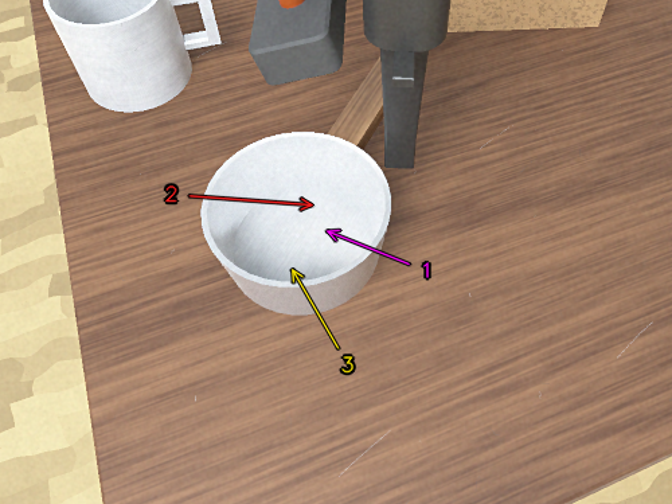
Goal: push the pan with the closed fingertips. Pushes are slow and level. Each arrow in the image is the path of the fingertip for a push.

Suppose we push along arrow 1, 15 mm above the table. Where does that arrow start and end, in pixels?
From (409, 264) to (327, 231)

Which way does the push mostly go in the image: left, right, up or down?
left

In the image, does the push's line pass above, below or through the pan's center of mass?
Through it

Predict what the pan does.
It slides along with almost no turn.
